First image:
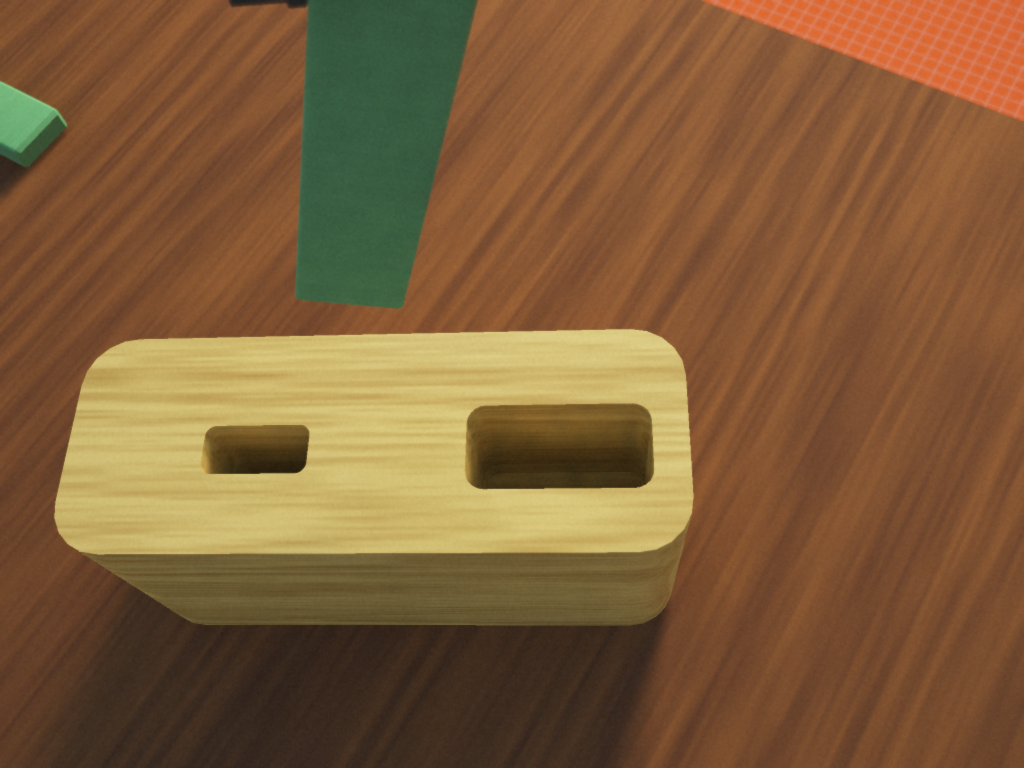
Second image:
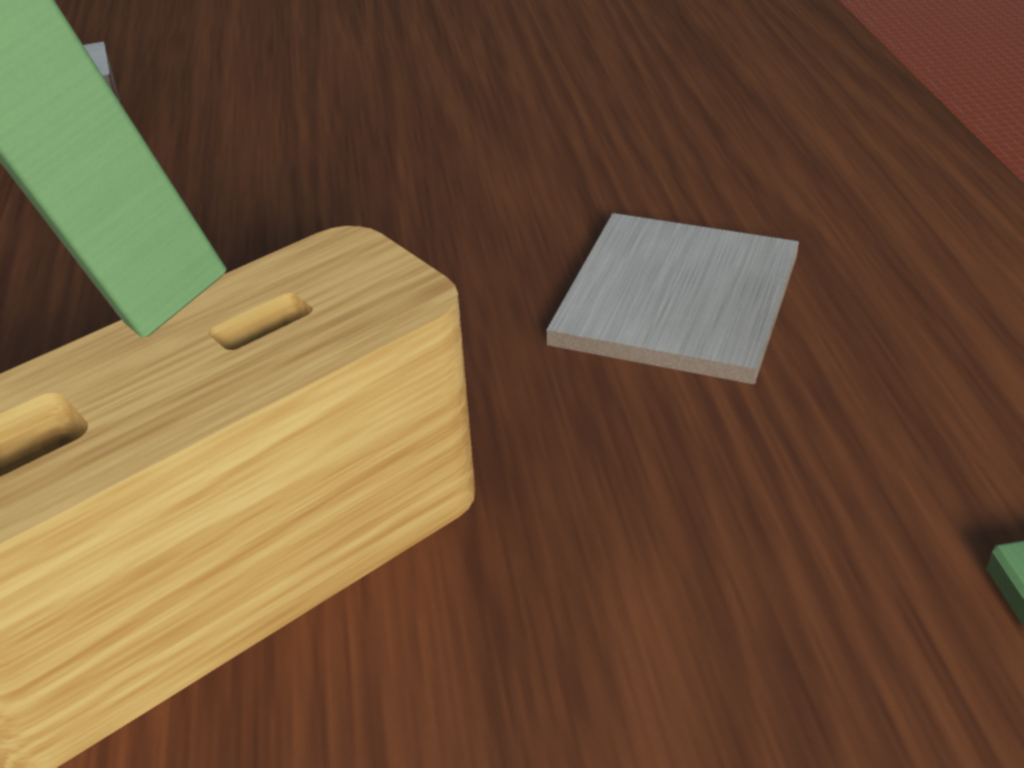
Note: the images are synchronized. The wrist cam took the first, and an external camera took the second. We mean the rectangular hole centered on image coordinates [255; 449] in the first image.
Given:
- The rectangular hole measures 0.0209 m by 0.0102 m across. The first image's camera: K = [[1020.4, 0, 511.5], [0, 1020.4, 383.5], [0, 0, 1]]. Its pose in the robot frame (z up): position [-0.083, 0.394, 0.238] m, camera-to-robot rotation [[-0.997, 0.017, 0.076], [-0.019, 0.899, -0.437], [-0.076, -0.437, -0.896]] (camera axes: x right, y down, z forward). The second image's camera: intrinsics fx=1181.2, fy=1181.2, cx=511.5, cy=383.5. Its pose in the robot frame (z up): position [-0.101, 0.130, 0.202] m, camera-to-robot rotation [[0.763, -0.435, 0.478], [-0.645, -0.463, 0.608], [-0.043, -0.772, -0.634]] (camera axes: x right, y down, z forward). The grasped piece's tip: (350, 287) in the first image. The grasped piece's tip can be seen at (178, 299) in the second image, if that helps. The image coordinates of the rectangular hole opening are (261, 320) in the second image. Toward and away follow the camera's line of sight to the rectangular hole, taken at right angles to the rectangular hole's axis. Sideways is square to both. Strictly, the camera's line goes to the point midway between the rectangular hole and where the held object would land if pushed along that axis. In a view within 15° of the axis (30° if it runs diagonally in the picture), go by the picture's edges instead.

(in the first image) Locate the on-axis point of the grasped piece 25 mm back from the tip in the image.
(361, 208)

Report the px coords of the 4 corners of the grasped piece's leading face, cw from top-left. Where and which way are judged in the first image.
(304, 269), (397, 278), (396, 306), (301, 297)

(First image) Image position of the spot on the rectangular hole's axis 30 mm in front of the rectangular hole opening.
(201, 381)

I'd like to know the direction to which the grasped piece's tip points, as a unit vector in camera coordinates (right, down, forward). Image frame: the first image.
[-0.21, 0.41, 0.89]

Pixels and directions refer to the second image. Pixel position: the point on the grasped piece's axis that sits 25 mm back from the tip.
(103, 192)

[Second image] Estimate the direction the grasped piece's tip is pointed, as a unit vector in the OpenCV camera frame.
[0.27, 0.62, 0.73]

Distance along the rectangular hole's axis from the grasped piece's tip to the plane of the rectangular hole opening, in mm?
26.8 mm

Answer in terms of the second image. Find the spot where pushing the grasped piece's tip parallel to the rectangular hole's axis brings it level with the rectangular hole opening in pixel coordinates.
(209, 415)

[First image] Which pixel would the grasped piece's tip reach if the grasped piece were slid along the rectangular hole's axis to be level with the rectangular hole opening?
(379, 357)

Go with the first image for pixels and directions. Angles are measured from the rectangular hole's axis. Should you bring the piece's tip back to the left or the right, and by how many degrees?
The right, 13°

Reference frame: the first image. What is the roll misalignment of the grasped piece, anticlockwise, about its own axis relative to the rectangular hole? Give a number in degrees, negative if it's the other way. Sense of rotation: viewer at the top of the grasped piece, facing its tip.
2

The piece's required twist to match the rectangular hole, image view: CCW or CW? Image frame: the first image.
CW

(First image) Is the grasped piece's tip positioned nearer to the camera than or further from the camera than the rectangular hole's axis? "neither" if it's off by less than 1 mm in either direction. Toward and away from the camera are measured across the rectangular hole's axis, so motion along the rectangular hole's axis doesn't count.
further

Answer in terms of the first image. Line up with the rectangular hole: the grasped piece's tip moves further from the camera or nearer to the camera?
nearer

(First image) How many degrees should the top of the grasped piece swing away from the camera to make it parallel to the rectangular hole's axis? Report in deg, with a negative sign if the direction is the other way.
10

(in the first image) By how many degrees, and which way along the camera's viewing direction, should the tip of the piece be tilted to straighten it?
10° toward the camera

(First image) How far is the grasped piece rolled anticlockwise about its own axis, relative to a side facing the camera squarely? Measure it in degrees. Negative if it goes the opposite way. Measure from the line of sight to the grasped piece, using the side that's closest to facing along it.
4

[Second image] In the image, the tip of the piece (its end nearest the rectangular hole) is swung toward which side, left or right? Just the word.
right
